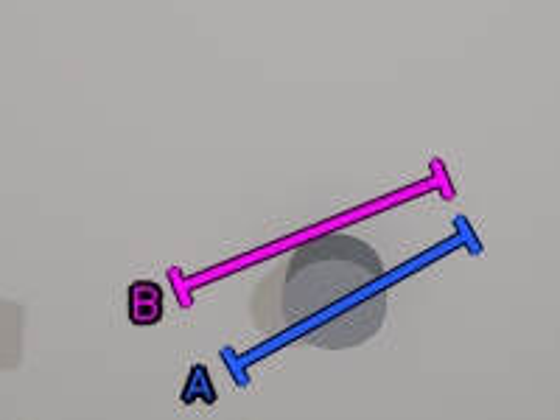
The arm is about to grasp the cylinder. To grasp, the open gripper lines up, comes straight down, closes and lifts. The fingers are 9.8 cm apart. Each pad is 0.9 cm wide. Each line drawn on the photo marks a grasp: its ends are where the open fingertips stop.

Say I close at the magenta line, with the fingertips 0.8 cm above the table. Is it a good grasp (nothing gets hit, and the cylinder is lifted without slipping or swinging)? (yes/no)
no
